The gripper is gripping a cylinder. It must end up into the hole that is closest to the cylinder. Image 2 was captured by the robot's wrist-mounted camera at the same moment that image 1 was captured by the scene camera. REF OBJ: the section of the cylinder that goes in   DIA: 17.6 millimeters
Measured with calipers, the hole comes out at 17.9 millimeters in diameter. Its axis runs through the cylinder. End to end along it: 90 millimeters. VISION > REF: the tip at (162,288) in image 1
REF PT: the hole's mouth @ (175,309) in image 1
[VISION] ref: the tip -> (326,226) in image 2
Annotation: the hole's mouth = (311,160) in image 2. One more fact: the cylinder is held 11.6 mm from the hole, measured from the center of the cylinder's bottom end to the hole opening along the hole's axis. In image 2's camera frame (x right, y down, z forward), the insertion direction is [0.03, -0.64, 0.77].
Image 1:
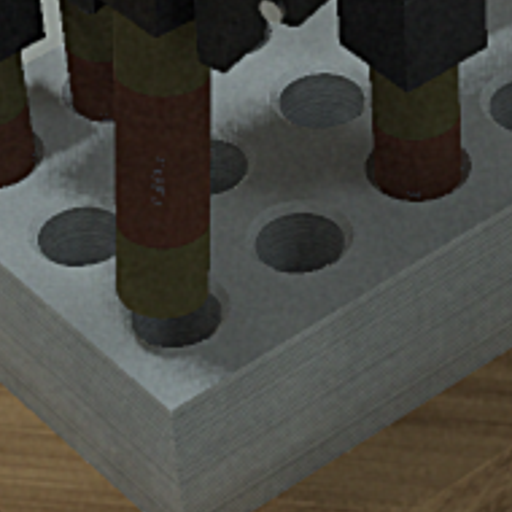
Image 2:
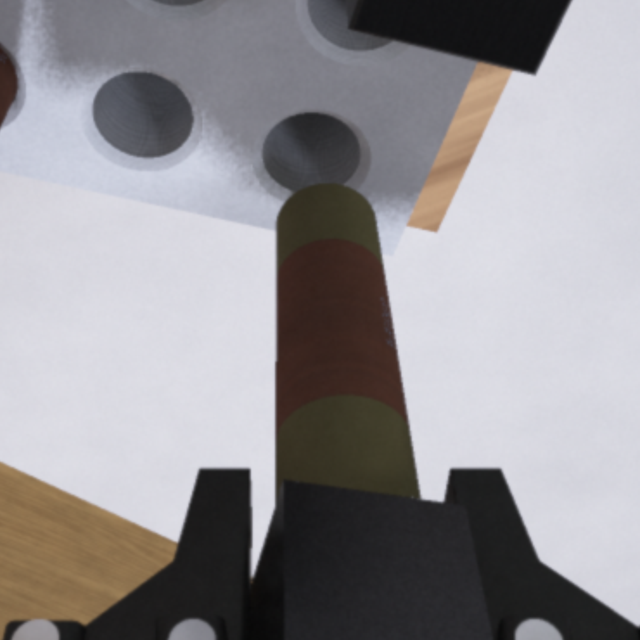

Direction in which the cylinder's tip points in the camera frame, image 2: [0.00, -0.56, 0.83]
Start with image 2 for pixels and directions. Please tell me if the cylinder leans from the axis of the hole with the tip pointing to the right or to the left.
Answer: Left
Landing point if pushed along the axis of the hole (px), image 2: (325,187)
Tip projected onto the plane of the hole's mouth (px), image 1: (167,332)
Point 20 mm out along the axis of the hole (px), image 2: (311,229)
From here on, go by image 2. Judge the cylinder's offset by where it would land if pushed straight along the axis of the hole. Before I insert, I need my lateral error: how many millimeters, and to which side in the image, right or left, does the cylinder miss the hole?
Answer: 2.6 mm, right
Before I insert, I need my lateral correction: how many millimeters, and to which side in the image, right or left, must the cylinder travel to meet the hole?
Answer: 2.6 mm, left
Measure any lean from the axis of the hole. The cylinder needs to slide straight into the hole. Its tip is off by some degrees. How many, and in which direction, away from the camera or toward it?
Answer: 5 degrees, away from the camera.
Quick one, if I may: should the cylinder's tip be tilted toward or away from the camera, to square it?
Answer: Toward
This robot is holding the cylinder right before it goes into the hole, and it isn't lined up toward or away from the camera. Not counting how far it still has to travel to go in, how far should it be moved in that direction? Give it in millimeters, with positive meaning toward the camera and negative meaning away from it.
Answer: +6.1 mm
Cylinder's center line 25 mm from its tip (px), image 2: (333,315)
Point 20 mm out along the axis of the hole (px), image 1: (167,232)
